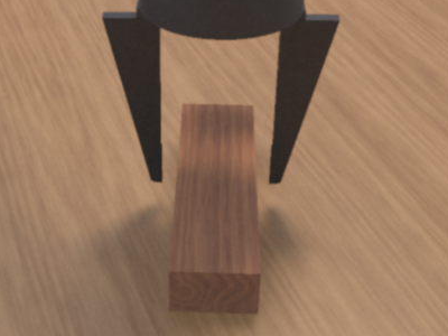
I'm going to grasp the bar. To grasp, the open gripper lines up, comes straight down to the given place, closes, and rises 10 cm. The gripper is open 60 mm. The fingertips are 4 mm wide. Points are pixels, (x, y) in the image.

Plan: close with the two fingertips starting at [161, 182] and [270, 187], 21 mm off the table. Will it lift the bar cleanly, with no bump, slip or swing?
Yes.
